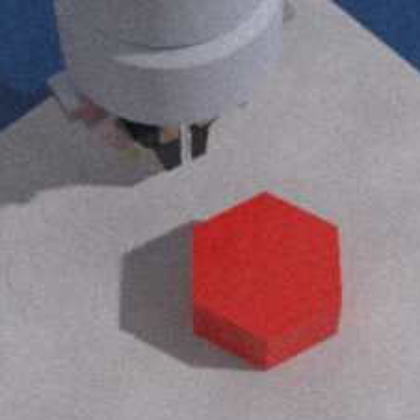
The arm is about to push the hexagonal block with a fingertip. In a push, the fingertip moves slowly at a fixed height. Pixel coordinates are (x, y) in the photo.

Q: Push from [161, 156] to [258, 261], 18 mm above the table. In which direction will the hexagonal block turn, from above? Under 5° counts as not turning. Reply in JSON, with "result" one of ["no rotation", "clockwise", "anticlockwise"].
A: {"result": "no rotation"}
